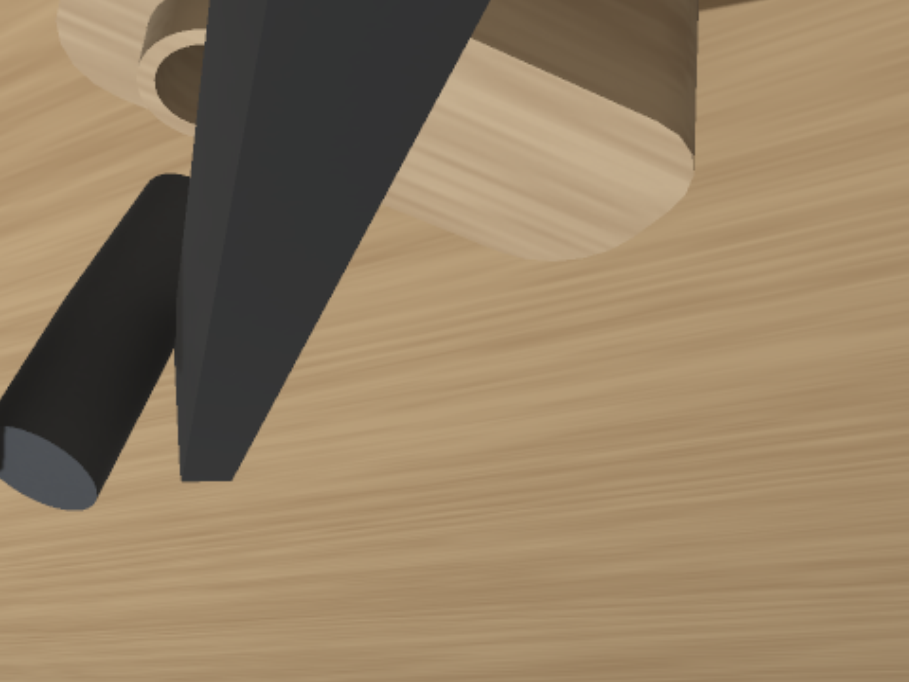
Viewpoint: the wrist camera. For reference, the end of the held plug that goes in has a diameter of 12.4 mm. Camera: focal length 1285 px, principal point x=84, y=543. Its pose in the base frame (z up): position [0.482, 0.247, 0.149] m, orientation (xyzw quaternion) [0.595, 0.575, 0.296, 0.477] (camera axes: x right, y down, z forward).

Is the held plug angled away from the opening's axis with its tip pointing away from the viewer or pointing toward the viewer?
away
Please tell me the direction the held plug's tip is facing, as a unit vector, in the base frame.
[0.11, 0.23, -0.97]
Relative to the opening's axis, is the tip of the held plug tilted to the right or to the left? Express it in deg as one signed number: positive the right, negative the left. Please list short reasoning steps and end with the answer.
Tip at x=185, y=209
30 mm back along its center line: x=63, y=421
If it were straight, that would be at x=134, y=454
The difference has a component of 76.2 px to the left
At about 10.09 px/mm, that's 76.2 / 10.09 = 7.6 mm
Its tail end leans asin(7.6 / 30) = 15° that way, so its tip points to the right
=> 15
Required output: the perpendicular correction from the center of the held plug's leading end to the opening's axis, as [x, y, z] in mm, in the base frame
[-0.3, 0.2, 0.0]
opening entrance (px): x=212, y=88
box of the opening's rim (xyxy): [154, 44, 270, 128]
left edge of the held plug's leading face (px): x=144, y=191
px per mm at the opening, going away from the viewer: 6.3
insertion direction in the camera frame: [0.20, -0.91, 0.37]
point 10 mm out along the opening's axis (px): x=197, y=158
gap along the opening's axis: 16.5 mm
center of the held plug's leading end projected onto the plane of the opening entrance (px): x=210, y=90
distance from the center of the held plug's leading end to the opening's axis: 0.4 mm
